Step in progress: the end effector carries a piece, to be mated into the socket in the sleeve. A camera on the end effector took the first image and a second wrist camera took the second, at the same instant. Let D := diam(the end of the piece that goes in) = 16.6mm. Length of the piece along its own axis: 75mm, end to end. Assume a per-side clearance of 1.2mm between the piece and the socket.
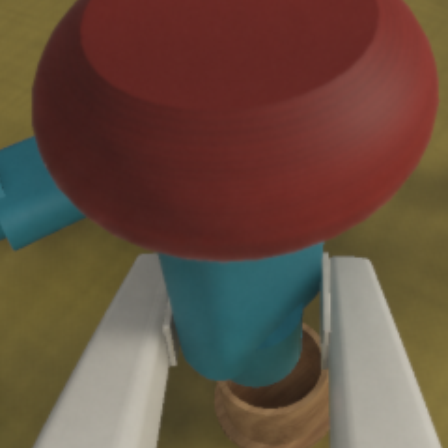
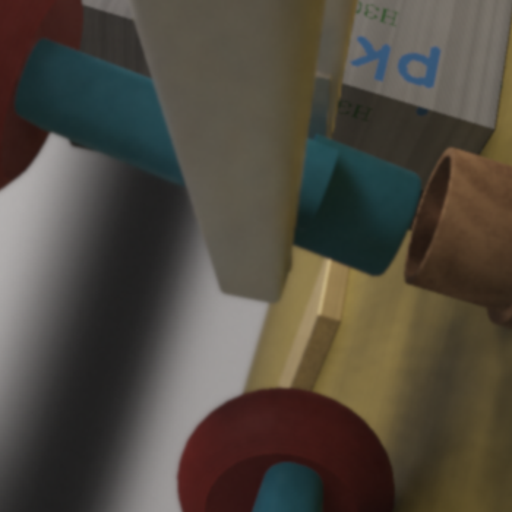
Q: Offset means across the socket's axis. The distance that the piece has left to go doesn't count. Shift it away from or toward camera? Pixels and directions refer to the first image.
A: Toward
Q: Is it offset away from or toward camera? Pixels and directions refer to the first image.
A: Away
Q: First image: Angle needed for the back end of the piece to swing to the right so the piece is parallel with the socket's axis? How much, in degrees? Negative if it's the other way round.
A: -1
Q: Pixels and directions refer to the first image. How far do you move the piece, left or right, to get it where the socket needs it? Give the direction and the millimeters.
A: 2.4 mm right
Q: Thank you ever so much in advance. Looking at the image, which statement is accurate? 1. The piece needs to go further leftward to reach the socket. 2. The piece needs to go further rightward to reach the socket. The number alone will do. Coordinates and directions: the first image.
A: 2
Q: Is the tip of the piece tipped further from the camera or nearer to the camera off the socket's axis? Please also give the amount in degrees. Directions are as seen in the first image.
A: 5° further
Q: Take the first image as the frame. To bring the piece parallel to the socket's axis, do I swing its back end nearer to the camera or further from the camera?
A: further
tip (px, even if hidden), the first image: [256, 346]
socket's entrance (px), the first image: [271, 363]
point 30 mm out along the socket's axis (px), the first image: [261, 267]
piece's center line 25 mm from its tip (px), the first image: [249, 276]
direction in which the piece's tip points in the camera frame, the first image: [-0.03, 0.46, 0.89]
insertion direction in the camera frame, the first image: [0.00, 0.53, 0.85]
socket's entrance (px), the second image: [428, 216]
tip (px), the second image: [398, 227]
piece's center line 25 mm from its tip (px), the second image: [242, 165]
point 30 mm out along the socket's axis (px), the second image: [236, 158]
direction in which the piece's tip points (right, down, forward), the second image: [0.93, 0.36, 0.06]
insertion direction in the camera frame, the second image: [0.96, 0.29, 0.02]
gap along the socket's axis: 3.9 mm
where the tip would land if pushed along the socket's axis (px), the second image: [423, 234]
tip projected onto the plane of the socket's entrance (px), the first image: [257, 357]
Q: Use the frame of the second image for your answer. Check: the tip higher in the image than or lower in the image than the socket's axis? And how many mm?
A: 2.8 mm lower
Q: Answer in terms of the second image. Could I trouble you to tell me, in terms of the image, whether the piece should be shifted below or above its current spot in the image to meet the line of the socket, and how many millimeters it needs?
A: Above, 2.8 mm
